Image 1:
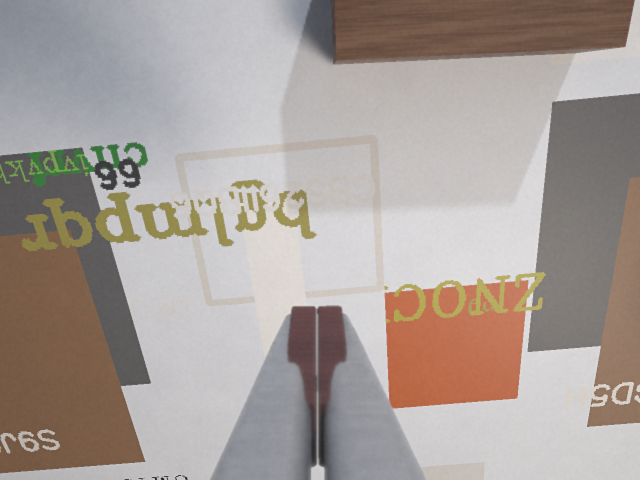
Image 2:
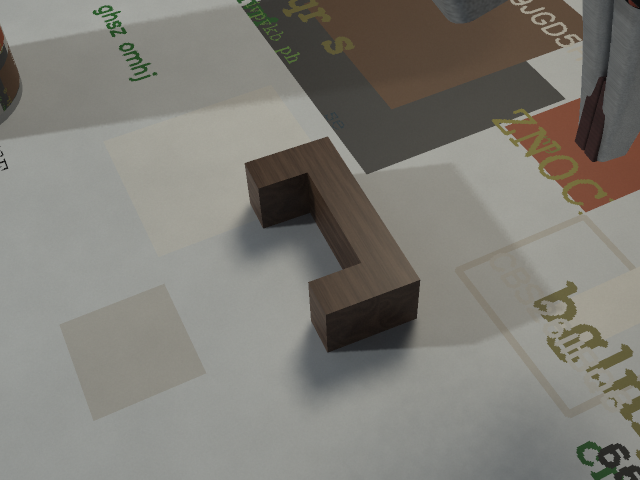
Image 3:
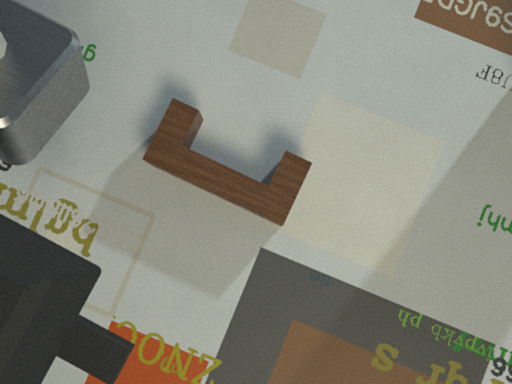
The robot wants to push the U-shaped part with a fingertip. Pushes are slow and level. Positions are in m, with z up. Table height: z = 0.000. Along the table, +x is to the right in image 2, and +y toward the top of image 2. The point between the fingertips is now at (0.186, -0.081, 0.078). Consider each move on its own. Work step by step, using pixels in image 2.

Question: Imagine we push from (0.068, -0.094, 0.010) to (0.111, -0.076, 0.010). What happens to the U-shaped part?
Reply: Center of mass: (337, 234)
Path: (273, 298) to (378, 260)
Looking along the push, its line passes 0.018 m right of the center of mass.
Pushing on the right turns it counterclockwise.
Answer: It slides, and turns counterclockwise by about 25° (seen from above).

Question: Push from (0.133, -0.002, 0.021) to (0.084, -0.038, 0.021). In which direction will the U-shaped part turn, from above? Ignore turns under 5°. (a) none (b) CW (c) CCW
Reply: Center of mass: (337, 234)
Path: (420, 118) to (311, 177)
Looking along the push, its line passes 0.027 m right of the center of mass.
Pushing on the right turns it counterclockwise.
Answer: c
